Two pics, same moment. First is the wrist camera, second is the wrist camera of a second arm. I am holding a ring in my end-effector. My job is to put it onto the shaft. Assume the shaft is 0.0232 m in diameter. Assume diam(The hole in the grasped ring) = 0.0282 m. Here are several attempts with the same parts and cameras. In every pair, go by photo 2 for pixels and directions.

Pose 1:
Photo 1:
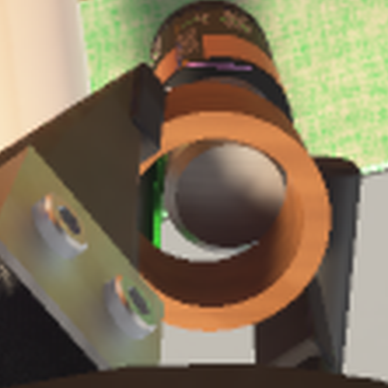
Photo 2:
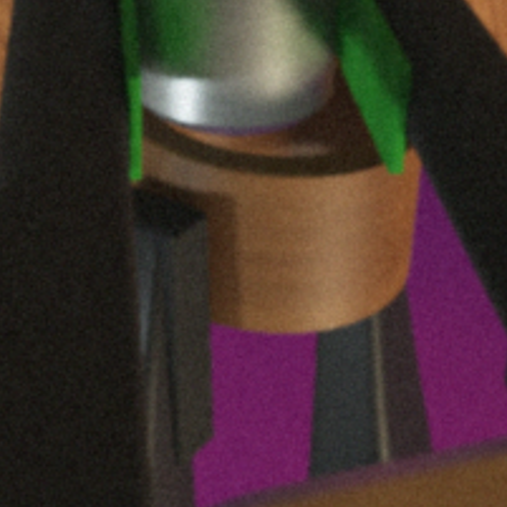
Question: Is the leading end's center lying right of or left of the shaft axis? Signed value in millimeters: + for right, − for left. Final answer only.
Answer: 4.1

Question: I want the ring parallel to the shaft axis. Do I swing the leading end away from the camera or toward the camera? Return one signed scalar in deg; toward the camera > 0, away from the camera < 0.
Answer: -1.4
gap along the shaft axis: 1.0 mm

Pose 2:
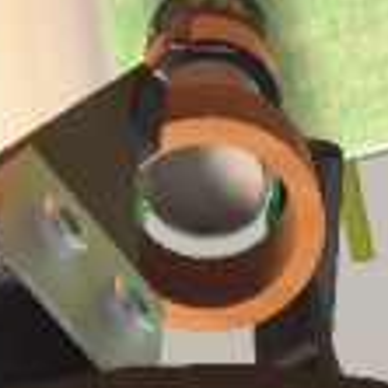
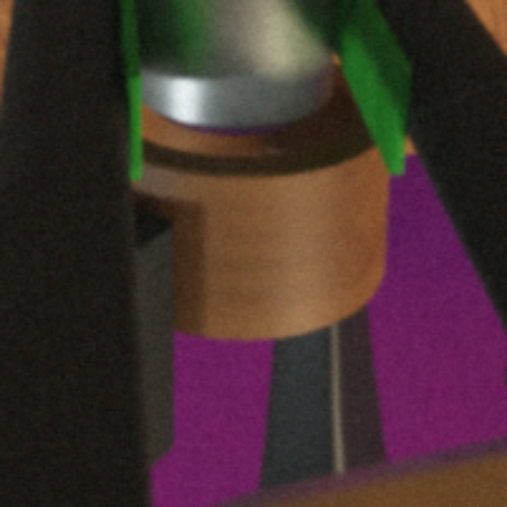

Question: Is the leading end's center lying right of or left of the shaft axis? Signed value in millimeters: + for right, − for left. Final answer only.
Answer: 0.0

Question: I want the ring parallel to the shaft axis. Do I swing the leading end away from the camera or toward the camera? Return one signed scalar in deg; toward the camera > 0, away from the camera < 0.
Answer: 0.0
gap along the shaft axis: 0.1 mm
